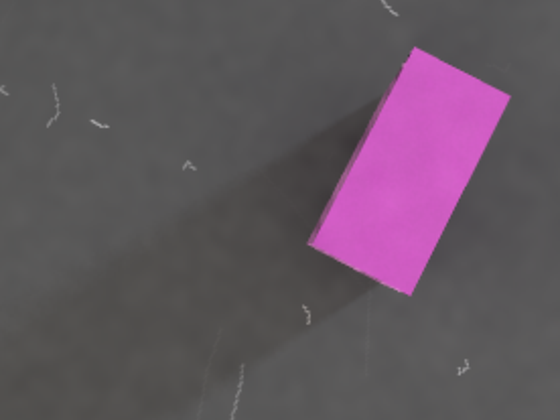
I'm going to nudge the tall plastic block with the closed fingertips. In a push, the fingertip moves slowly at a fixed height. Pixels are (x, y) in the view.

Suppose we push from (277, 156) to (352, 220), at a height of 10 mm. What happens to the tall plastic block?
It slides, and turns counterclockwise by about 30° (seen from above).
